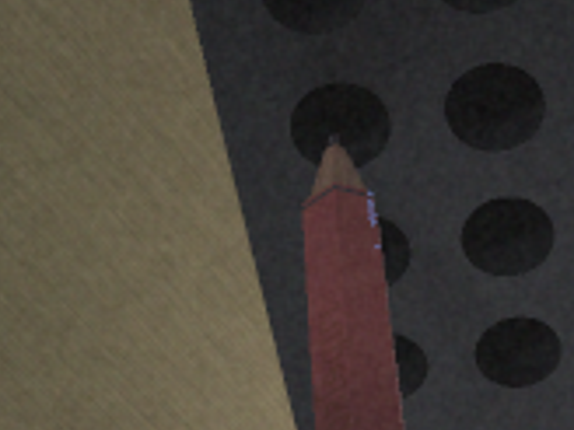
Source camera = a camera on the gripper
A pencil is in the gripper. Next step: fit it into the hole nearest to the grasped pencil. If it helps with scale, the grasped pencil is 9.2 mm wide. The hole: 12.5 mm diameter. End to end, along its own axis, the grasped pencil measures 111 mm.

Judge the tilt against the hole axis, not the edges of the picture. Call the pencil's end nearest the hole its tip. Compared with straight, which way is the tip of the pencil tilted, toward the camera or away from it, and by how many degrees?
Toward the camera, 9°
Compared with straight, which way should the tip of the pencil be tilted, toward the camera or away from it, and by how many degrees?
Away from the camera, 9°
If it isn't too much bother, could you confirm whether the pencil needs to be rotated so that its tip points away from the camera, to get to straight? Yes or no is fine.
Yes
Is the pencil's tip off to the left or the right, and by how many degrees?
The left, 5°
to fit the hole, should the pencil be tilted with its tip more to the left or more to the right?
right
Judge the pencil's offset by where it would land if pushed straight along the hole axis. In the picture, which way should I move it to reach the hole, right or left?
right
